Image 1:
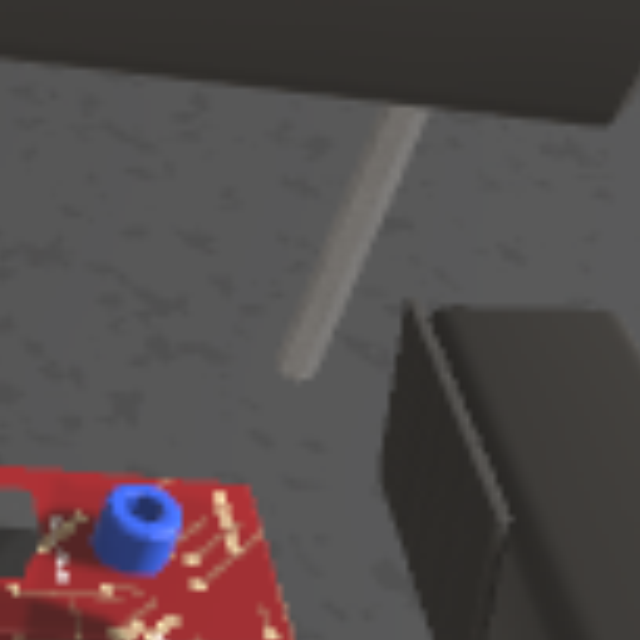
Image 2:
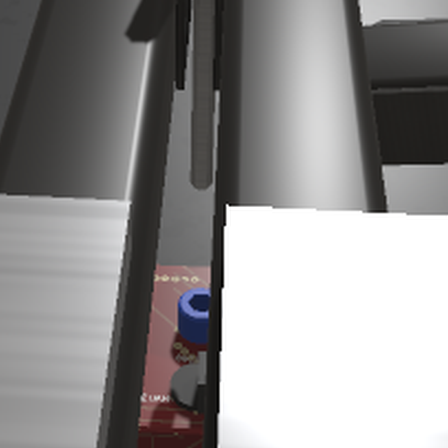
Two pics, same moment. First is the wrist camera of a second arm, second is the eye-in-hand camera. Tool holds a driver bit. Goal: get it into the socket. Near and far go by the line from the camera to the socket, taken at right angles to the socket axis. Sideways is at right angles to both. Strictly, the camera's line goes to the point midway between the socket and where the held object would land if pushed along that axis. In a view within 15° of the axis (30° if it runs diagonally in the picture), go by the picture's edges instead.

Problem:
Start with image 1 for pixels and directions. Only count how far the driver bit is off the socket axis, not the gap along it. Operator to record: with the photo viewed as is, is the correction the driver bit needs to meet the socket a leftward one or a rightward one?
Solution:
Leftward
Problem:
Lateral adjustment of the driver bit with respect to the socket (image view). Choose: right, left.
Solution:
Left
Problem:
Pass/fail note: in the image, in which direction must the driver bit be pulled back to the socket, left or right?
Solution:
Left
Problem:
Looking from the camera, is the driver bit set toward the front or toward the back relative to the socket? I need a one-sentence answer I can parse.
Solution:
It is set toward the back.
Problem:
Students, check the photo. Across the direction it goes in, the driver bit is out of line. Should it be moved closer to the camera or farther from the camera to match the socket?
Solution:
Closer
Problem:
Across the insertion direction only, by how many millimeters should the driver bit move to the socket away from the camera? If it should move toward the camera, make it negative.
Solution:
-4 mm
